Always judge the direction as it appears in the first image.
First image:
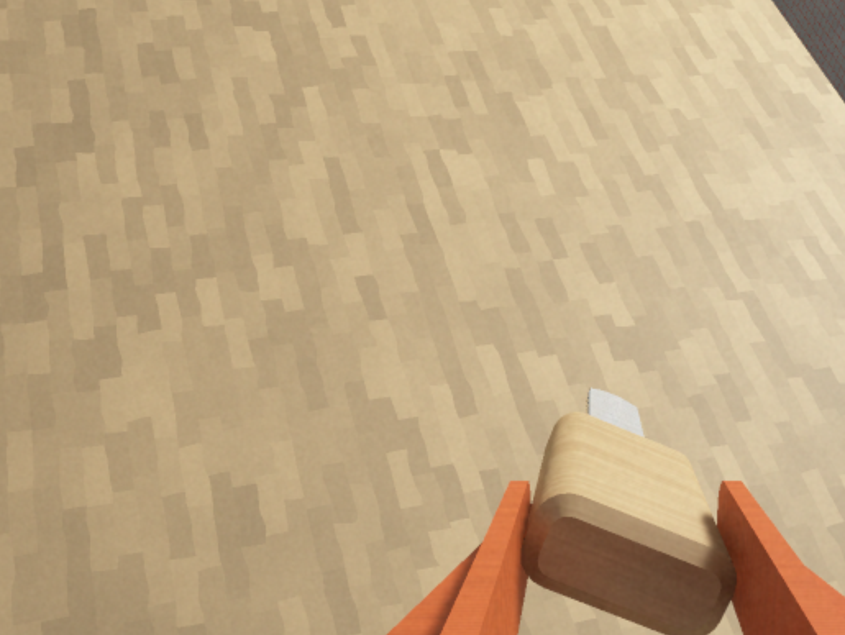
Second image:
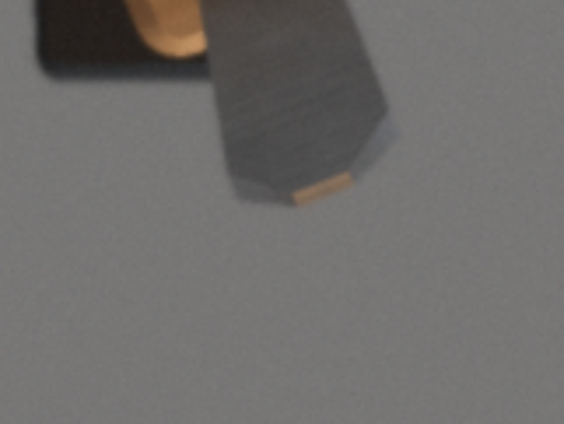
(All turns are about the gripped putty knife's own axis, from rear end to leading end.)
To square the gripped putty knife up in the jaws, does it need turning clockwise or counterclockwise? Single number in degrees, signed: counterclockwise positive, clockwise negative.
22.4

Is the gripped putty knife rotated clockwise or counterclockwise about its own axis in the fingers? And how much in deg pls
22.4° clockwise
